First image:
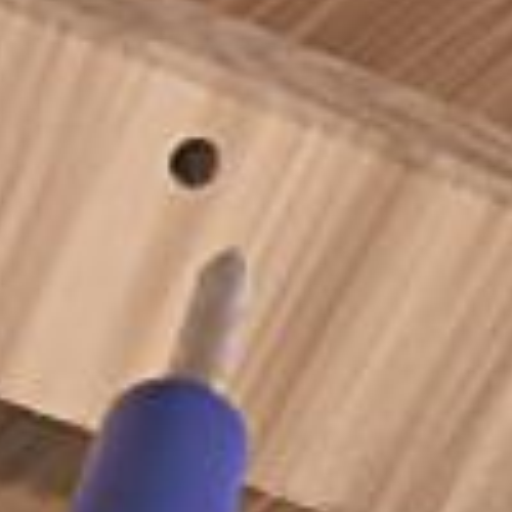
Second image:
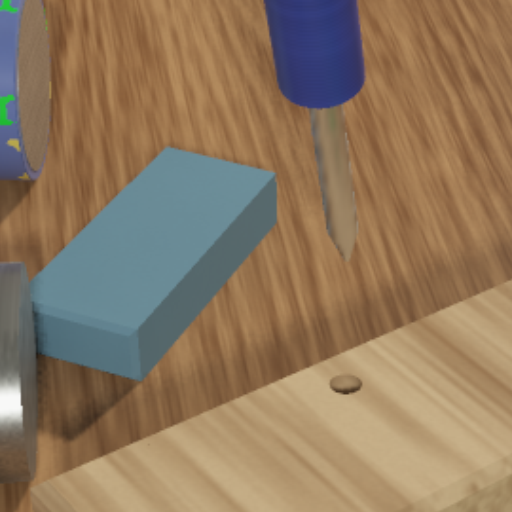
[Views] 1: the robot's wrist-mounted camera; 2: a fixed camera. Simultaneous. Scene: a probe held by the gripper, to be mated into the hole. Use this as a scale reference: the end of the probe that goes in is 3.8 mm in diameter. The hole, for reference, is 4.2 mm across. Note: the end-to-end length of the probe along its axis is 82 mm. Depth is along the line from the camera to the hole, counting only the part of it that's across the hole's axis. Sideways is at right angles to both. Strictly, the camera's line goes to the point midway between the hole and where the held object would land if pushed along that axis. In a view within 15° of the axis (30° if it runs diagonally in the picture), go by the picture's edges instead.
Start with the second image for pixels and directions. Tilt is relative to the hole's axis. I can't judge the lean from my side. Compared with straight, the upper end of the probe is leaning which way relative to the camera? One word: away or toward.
toward
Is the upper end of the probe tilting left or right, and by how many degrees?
Left, 6 degrees
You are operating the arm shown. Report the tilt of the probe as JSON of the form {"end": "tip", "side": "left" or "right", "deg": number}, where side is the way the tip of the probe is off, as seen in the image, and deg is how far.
{"end": "tip", "side": "right", "deg": 6}
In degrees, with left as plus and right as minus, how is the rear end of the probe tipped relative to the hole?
+6°
